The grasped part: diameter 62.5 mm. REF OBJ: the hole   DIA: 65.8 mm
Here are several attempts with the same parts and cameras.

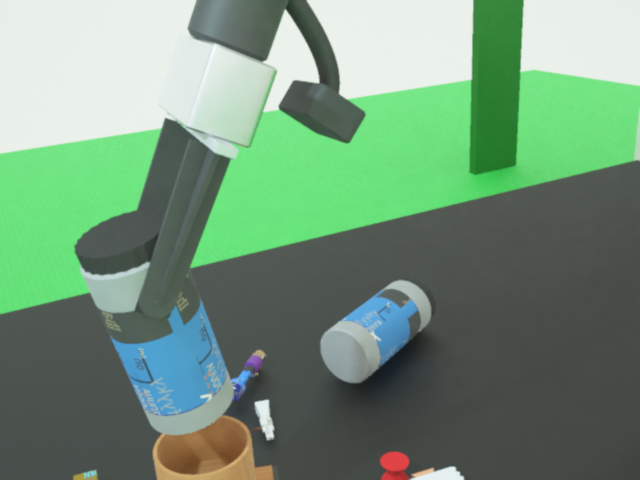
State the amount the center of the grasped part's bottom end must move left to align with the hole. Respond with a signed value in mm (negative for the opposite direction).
-3.1
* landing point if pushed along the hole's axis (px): (197, 442)
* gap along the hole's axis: 33.6 mm

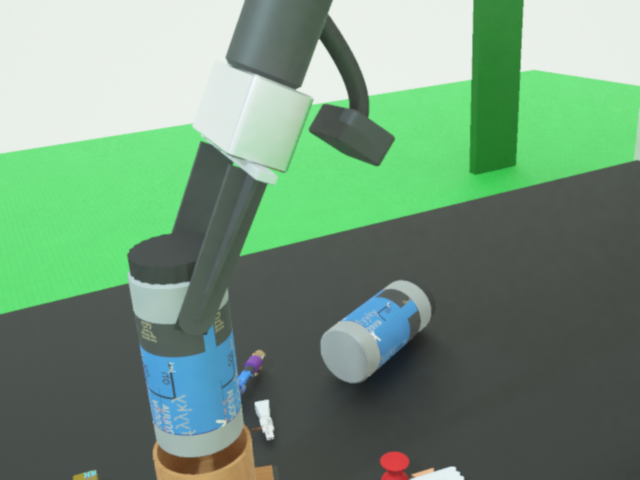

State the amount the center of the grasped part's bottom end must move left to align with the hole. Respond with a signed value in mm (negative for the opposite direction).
0.0
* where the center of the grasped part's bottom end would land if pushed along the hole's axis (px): (202, 444)
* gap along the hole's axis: 11.8 mm

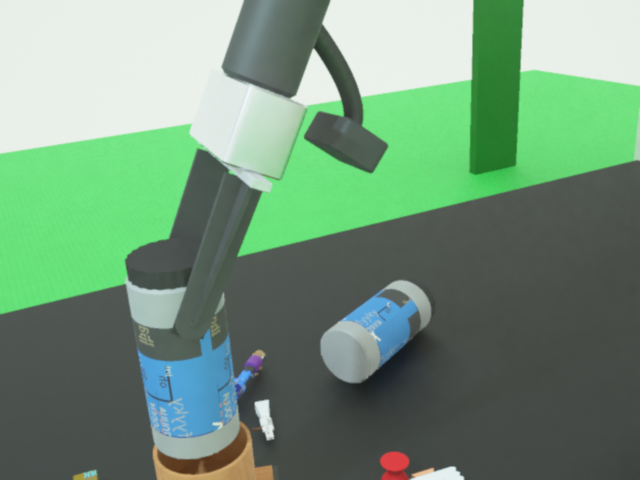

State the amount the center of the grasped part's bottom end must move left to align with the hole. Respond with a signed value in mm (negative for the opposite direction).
-2.4
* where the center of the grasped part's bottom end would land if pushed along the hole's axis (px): (198, 438)
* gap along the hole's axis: 5.4 mm

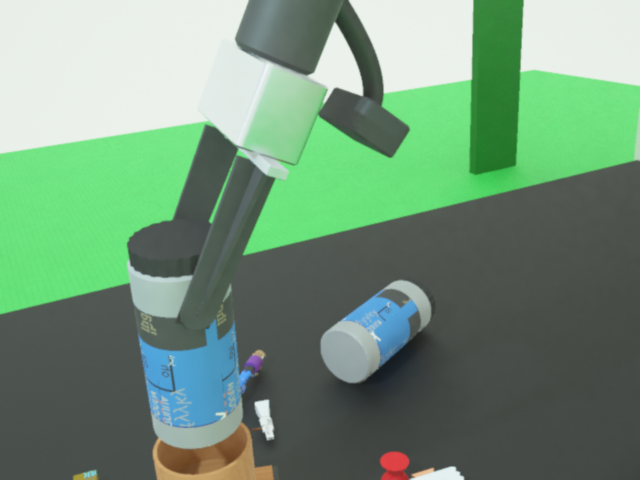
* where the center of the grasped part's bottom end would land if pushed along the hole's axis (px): (202, 448)
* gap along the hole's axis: 25.1 mm
